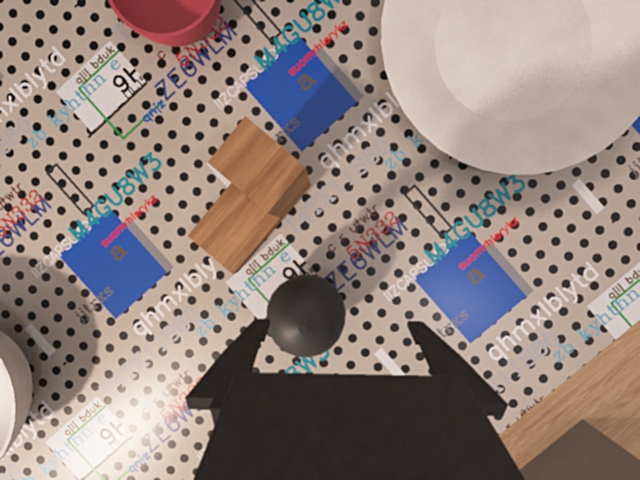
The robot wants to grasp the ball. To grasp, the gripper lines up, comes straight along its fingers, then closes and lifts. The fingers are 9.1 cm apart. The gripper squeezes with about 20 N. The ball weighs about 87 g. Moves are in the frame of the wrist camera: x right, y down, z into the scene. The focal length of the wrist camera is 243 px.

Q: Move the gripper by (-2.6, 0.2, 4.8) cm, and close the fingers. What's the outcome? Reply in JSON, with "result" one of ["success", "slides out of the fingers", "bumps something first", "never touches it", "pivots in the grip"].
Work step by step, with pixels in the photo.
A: Open fingertips: (251, 304) and (356, 306)
Their height above the table: 2.4 cm
Way in: clear.
The fingers overlap it by 4.2 cm from their tips.
Width at the pads: 6.4 cm
Once gripped, the pads press on it head-on.
Weight: about 87 g
Center of mass: (306, 313)
The pads can hold that.
Answer: {"result": "success"}
